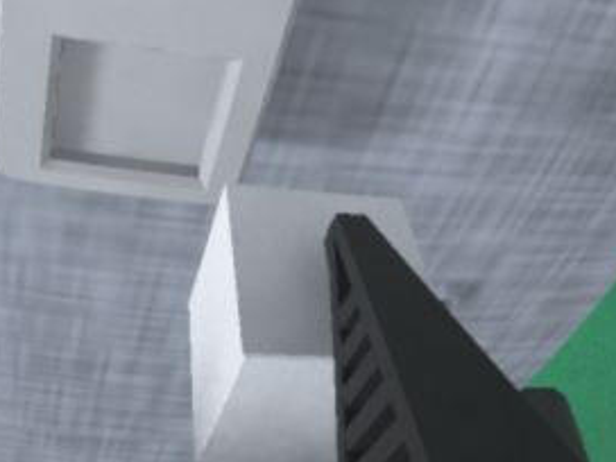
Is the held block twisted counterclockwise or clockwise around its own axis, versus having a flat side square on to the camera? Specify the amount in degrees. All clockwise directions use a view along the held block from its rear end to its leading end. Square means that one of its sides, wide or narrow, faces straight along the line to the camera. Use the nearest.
22.4° clockwise
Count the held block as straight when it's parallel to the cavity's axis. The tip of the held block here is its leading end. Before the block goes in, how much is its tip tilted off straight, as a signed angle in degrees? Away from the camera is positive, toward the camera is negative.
+4.9°
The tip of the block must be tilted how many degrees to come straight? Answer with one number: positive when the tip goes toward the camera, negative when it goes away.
+4.9°
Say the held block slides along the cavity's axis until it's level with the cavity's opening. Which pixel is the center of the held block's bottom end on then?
(273, 140)
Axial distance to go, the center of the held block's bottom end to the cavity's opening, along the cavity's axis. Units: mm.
29.5 mm
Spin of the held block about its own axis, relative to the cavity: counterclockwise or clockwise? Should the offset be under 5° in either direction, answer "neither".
neither
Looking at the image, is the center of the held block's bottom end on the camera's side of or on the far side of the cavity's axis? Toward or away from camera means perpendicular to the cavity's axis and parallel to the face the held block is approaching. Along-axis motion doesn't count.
far side
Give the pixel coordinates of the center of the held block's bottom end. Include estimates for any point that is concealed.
(290, 253)
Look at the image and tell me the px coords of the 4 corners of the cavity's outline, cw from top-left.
(61, 42), (232, 66), (199, 183), (48, 164)
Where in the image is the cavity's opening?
(135, 119)
